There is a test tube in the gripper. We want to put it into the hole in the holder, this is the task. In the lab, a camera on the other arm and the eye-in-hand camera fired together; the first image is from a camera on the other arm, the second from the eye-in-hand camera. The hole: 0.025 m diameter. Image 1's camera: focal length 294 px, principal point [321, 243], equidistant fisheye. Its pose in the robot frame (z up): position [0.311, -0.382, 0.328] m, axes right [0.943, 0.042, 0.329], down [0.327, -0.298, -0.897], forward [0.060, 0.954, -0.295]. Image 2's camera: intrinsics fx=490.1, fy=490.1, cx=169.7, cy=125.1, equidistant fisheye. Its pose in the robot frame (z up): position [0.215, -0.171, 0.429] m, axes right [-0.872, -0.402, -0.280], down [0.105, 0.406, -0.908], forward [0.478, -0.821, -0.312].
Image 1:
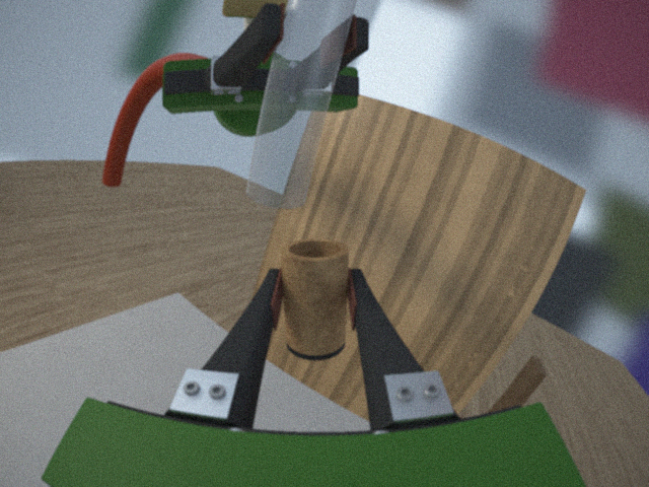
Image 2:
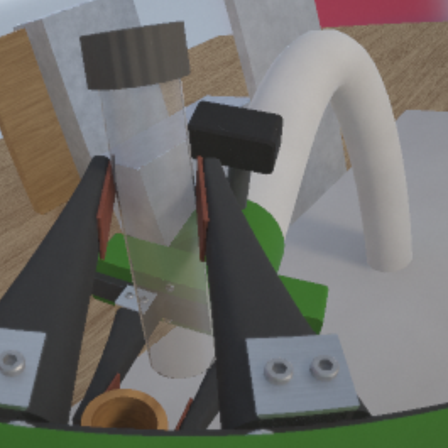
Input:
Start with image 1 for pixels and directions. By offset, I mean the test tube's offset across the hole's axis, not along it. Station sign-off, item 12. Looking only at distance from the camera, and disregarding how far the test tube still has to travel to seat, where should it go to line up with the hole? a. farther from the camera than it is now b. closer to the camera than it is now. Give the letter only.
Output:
a
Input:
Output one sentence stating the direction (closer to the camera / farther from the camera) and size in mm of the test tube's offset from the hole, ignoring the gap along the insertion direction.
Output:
The test tube is 17.9 mm closer to the camera.
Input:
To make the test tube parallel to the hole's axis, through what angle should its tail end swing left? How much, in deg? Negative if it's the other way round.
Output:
13
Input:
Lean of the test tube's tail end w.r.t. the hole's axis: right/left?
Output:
right
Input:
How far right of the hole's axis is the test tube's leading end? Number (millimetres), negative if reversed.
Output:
-16.6
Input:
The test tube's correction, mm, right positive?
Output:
16.6 mm
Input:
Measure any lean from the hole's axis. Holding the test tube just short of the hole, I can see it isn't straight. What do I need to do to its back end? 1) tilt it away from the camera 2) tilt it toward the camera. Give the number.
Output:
1
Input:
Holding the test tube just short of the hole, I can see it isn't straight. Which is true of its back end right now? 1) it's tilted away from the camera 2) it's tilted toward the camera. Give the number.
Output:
2
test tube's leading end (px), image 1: [275, 198]
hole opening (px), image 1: [314, 248]
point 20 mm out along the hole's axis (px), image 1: [314, 207]
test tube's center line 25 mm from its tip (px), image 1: [288, 136]
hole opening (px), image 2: [124, 423]
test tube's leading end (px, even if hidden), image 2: [183, 358]
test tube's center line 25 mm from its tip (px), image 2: [173, 301]
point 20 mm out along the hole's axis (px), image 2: [121, 397]
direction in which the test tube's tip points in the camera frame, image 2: [0.14, 0.97, 0.22]
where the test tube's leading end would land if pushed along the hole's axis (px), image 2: [180, 397]
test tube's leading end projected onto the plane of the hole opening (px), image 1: [278, 263]
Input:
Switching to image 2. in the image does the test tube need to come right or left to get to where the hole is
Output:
left
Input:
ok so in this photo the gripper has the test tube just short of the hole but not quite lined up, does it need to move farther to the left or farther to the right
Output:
farther to the left
